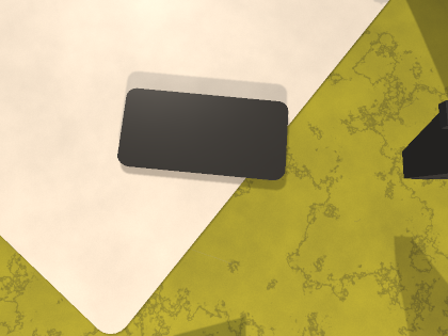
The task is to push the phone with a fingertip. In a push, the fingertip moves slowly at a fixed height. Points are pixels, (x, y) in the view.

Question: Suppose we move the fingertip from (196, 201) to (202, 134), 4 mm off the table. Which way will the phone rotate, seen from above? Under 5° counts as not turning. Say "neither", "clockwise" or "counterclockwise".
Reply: neither
